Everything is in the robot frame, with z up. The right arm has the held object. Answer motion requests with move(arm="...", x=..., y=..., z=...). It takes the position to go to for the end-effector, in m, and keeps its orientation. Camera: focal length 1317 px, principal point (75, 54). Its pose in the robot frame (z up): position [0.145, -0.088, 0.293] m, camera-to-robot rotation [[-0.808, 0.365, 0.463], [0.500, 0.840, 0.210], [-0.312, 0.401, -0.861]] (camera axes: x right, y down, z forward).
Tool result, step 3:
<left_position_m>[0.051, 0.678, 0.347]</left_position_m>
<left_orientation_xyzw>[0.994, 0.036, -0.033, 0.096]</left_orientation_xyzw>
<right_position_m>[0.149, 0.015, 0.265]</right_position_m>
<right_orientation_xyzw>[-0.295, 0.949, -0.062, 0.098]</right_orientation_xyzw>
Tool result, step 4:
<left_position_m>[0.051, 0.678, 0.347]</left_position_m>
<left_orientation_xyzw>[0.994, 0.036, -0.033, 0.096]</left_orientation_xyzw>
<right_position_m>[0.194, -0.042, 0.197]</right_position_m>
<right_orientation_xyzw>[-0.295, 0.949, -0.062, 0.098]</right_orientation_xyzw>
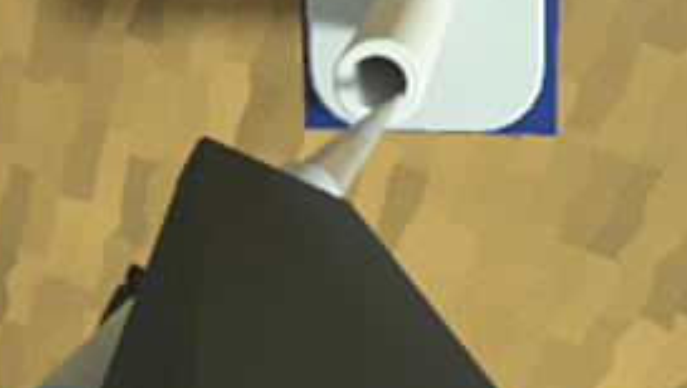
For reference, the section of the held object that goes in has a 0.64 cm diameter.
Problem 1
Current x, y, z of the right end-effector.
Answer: [0.194, -0.042, 0.197]
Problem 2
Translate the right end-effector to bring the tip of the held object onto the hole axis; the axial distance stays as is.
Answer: move(arm="right", x=0.196, y=-0.045, z=0.197)
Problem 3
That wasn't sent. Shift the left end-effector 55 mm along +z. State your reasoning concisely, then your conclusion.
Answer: Now at [0.051, 0.678, 0.347]
Move by [0.000, 0.000, 0.055]
x: 0.051 + 0.000 = 0.051
y: 0.678 + 0.000 = 0.678
z: 0.347 + 0.055 = 0.402
Answer: move(arm="left", x=0.051, y=0.678, z=0.402)
